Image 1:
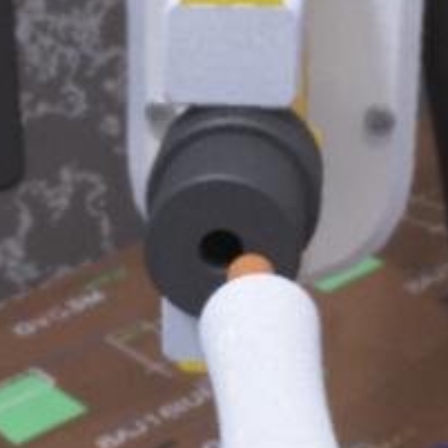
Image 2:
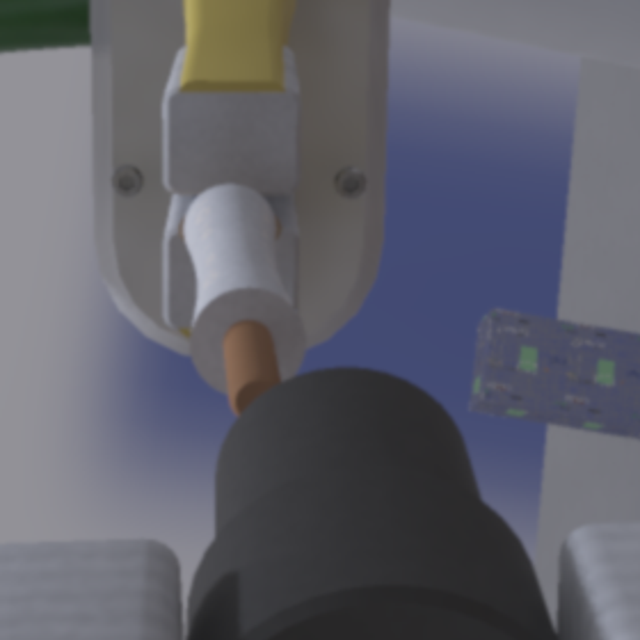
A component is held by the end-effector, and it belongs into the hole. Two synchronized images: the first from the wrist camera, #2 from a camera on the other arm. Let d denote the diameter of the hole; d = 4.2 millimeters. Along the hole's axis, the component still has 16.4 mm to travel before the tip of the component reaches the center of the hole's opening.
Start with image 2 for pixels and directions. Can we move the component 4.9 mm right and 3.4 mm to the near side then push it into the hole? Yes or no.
No. Tilt the component's tail end 2° right and 7° to the near side, pivoting on its tip. Then make that move, and guide it straight in.
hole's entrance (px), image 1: (221, 251)
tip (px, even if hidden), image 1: (250, 273)
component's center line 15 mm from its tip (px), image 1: (262, 346)
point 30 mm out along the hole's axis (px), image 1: (187, 397)
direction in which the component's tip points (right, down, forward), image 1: [-0.01, -0.30, 0.95]
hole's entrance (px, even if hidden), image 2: (342, 477)
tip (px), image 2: (257, 401)
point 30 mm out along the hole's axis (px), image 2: (311, 270)
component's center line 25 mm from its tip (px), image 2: (240, 292)
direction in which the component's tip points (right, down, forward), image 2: [0.03, 0.22, -0.97]
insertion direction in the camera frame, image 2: [0.00, 0.34, -0.94]
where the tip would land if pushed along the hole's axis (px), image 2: (265, 534)
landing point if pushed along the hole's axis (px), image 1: (262, 206)
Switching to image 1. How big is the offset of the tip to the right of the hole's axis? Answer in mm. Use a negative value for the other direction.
2.9
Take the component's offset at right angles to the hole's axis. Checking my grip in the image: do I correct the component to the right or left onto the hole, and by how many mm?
Left, 2.9 mm
